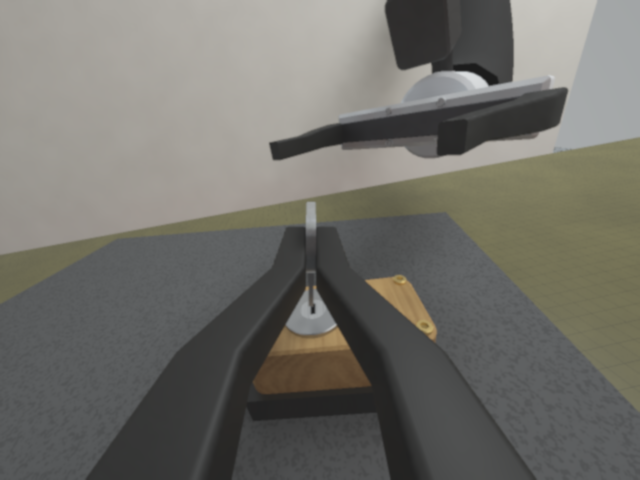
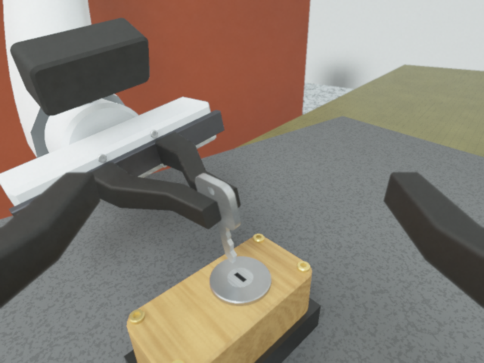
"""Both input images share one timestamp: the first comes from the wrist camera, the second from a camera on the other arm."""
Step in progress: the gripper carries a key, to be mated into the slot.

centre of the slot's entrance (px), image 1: x=313, y=308
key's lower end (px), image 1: x=311, y=304
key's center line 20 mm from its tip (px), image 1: x=311, y=270
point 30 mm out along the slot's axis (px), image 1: x=303, y=258
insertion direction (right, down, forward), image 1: [0.15, 0.89, 0.44]
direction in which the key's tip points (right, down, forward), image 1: [0.00, 0.87, 0.49]
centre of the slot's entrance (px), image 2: x=240, y=277
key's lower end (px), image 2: x=232, y=261
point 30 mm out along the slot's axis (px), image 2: x=238, y=228
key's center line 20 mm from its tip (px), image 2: x=225, y=230
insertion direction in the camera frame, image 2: [0.02, 0.87, 0.49]
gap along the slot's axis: 7.4 mm
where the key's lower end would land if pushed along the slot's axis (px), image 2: x=233, y=272
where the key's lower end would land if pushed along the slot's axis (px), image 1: x=313, y=316

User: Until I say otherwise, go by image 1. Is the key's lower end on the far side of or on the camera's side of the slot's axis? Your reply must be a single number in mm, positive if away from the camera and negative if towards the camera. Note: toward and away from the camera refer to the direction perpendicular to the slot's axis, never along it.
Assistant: -4.9

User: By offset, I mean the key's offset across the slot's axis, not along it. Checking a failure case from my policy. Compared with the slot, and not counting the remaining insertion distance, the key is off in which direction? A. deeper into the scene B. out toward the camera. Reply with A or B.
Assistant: B

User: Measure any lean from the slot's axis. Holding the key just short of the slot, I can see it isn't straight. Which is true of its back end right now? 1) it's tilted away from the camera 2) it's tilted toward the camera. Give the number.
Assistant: 2

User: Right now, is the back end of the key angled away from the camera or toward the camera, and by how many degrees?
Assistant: Toward the camera, 4 degrees

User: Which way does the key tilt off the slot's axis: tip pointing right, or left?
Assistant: left

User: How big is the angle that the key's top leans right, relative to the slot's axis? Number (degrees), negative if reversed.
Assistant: 8

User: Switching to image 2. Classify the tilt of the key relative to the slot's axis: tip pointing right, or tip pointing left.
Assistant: right
